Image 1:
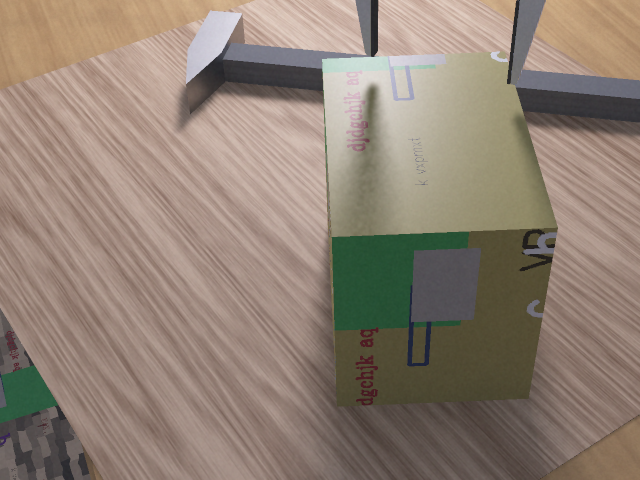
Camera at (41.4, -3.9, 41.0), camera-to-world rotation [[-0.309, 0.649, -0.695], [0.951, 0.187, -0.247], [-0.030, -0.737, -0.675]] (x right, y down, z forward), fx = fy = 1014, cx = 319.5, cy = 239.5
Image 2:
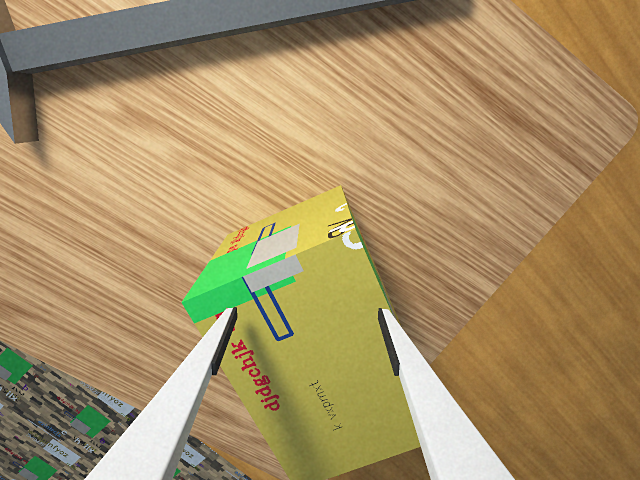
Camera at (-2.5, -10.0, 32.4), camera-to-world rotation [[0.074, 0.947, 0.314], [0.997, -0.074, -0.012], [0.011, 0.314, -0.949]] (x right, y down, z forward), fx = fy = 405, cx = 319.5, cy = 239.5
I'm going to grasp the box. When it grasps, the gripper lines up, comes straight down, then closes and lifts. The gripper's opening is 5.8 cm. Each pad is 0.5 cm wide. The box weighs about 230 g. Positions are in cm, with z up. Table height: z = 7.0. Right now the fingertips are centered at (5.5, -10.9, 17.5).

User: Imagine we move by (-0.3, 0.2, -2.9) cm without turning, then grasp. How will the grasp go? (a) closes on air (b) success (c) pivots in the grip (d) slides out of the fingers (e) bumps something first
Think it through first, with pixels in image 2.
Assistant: Open fingertips: (252, 276) and (373, 277)
Their height above the table: 7.6 cm
Way in: a finger hits the box at (242, 300).
Answer: e

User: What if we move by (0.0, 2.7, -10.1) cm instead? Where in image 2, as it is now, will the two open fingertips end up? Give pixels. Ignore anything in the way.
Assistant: (307, 233) and (397, 234)

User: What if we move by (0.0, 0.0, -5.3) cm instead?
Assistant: (255, 264) and (363, 265)

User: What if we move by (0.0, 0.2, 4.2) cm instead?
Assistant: (218, 375) and (402, 376)

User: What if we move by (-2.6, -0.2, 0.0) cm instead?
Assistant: (222, 254) and (370, 255)
